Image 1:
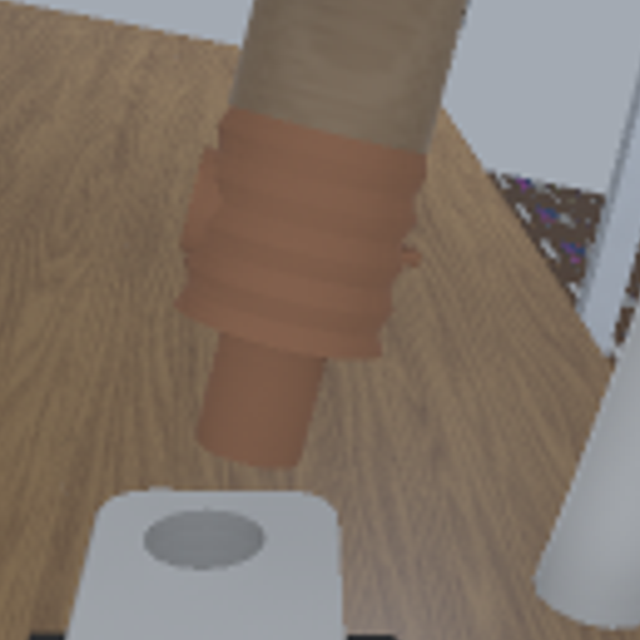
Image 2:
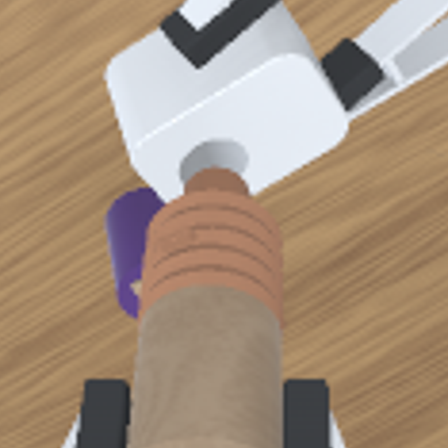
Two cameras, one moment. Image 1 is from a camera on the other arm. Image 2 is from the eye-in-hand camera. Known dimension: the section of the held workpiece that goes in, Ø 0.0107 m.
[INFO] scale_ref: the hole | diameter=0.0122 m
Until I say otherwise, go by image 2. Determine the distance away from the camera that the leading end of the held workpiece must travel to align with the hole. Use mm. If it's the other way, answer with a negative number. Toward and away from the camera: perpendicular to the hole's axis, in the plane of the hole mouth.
+4.3
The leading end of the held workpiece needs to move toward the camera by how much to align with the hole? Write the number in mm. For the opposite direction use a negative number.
-4.3
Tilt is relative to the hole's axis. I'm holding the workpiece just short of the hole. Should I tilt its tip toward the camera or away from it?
Toward the camera.
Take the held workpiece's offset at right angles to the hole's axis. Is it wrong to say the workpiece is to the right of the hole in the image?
Yes
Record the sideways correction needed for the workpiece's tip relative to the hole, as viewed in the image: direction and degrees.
Left, 14.5°
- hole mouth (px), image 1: (204, 538)
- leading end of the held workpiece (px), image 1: (246, 450)
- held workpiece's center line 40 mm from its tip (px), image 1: (348, 49)
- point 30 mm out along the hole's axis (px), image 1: (196, 255)
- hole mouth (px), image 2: (213, 166)
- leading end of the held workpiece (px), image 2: (216, 192)
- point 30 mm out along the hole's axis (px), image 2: (266, 297)
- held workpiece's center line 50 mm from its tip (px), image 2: (206, 433)
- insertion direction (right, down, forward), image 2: [-0.30, -0.57, 0.76]
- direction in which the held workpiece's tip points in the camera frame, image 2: [-0.01, -0.49, 0.87]
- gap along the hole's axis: 9.9 mm
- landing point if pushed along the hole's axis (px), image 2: (201, 151)
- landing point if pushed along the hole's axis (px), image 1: (248, 538)
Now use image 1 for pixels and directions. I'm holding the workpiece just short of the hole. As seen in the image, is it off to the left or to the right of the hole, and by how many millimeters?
To the right, 4.4 mm
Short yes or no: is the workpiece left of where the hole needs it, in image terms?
No
